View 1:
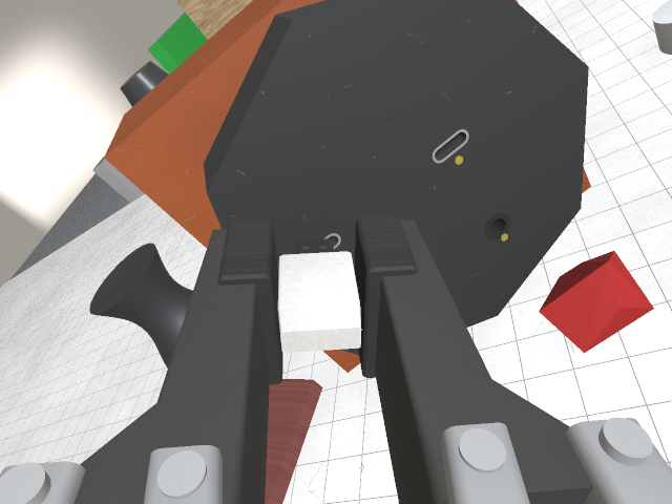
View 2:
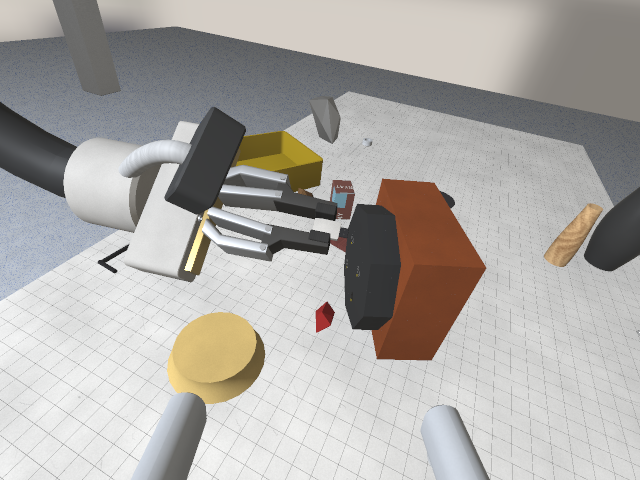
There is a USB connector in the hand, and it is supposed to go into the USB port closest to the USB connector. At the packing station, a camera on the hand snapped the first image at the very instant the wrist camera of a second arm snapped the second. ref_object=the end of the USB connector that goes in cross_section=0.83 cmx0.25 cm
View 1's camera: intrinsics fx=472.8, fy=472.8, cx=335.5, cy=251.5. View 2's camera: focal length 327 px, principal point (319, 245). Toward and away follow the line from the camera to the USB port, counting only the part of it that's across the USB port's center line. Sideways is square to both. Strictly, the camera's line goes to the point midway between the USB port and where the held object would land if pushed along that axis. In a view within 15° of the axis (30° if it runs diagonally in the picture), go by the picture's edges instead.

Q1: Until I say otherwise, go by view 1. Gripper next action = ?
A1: Swing the USB connector's rear end 13 deg to the right and 3 deg toward the viewer, pivoting on its tip. Twist it 34 deg anticlockwise, as seen from its rear end. Move the USB connector 1.2 mm to the right and 5.1 mm away from the viewer. Then push it straight in.

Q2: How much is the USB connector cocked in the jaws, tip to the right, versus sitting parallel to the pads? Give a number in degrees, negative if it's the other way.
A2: 0
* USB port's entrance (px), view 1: (323, 248)
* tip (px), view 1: (314, 243)
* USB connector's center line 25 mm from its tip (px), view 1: (320, 325)
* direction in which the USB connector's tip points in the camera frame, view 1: [-0.08, -0.60, 0.80]
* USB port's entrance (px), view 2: (352, 239)
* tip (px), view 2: (348, 233)
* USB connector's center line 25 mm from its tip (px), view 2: (317, 227)
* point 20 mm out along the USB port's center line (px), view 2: (328, 237)
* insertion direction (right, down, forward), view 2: [0.99, 0.05, 0.09]
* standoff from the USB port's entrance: 4.5 mm
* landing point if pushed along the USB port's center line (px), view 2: (353, 234)
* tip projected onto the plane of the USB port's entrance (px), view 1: (309, 234)
